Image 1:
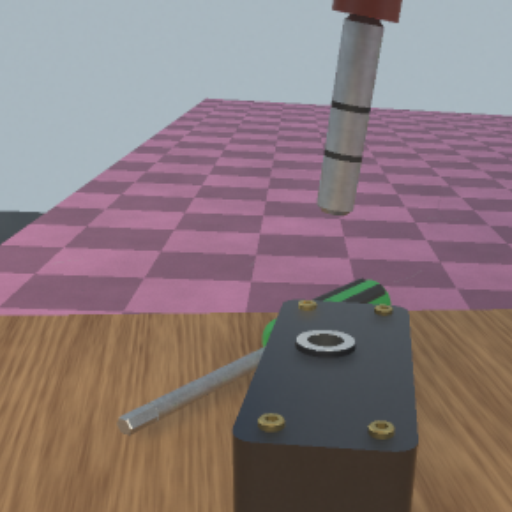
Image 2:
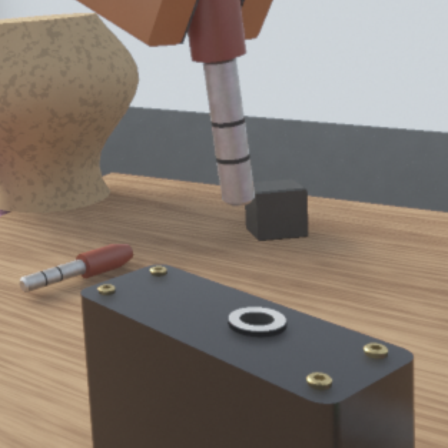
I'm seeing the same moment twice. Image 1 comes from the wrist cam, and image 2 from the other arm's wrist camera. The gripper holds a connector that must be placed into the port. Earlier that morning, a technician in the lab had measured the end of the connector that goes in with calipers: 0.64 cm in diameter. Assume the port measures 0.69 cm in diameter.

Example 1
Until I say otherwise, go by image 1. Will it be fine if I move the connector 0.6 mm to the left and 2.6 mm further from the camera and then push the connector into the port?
Not yet. Swing the connector's tail end 6.7° to the left, pivoting on its leading end. Then make that move, and slide it straight in.
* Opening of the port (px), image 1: (325, 340)
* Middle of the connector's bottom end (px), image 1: (334, 212)
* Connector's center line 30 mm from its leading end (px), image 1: (365, 16)
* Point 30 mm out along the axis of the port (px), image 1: (332, 174)
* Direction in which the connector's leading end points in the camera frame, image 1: [-0.17, 0.88, 0.45]
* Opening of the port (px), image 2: (256, 318)
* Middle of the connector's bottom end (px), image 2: (239, 202)
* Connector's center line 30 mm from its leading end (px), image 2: (218, 56)
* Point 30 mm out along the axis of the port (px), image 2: (250, 175)
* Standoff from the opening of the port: 24.2 mm
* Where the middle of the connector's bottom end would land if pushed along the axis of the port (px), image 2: (244, 315)
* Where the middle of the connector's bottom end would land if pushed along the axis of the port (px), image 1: (328, 345)
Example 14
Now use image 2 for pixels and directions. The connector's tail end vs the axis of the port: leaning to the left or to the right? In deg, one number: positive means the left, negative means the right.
4.7
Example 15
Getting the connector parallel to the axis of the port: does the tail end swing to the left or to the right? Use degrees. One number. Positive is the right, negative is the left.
4.7
